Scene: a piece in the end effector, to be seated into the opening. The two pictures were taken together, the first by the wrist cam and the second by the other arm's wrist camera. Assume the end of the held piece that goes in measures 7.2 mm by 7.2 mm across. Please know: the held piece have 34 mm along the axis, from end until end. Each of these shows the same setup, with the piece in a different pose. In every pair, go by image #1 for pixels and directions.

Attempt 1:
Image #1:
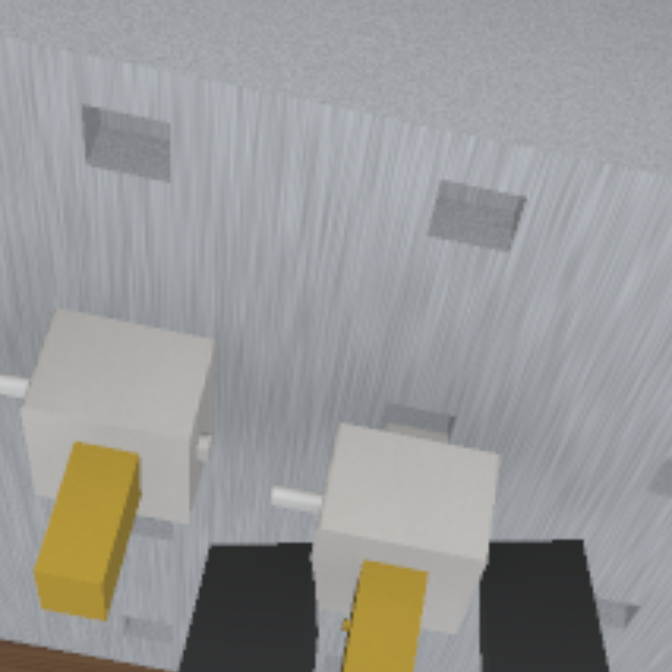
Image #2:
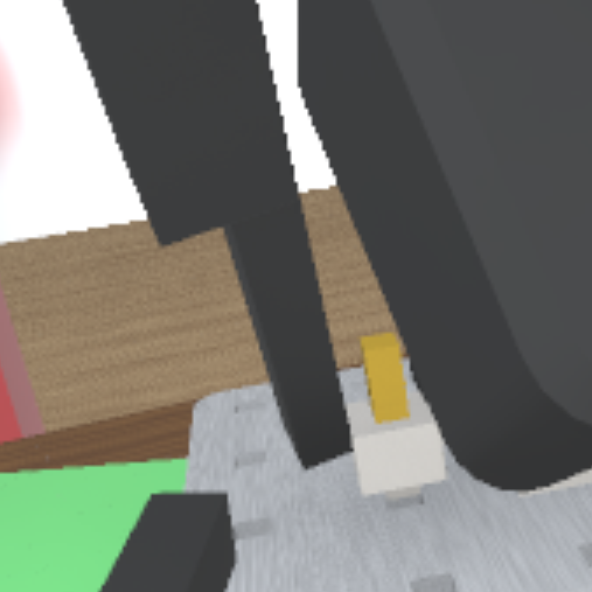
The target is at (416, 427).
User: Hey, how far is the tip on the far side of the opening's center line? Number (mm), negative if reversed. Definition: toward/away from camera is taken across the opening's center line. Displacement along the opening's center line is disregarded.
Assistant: 0
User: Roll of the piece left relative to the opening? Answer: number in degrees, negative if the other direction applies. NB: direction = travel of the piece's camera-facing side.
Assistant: 0
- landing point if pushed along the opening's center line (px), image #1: (416, 428)
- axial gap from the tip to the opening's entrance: 2 mm

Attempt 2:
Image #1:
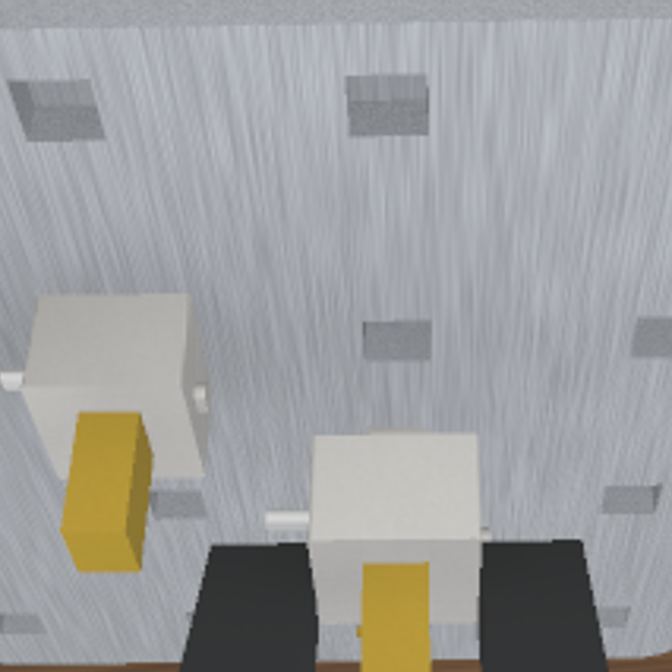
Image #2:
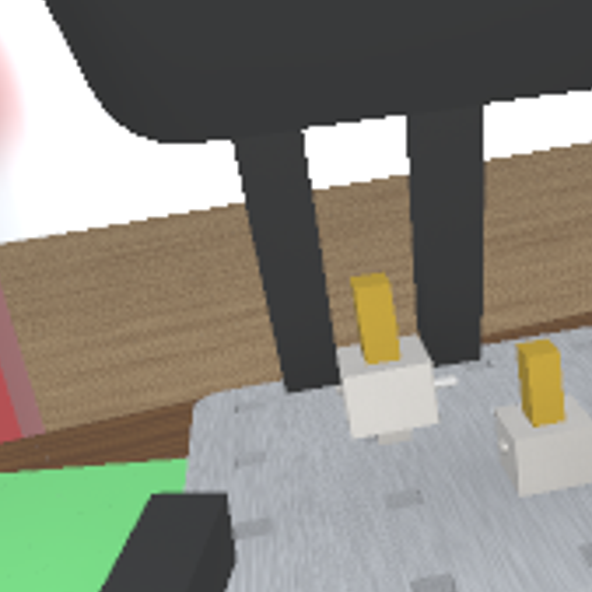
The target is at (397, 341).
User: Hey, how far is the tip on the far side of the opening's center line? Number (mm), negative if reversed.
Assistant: 0
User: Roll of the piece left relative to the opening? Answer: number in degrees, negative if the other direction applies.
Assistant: 0
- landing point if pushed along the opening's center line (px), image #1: (397, 341)
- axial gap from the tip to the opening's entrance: 15 mm

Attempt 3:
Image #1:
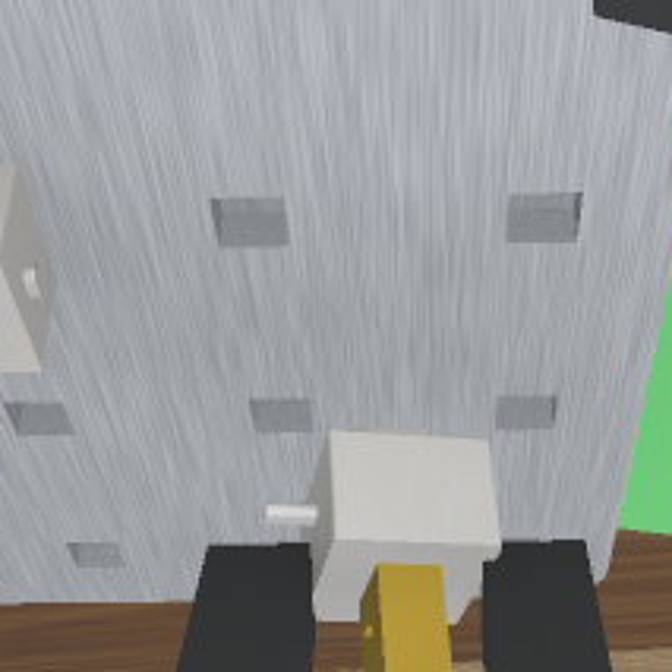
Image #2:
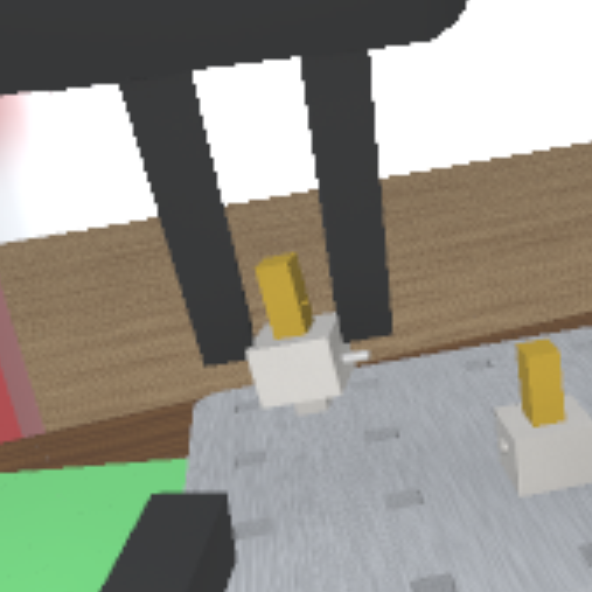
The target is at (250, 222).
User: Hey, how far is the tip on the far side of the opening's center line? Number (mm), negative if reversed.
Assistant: +17
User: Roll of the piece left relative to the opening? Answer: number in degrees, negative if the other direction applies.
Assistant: -14
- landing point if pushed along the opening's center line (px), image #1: (388, 322)
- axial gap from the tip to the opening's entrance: 18 mm
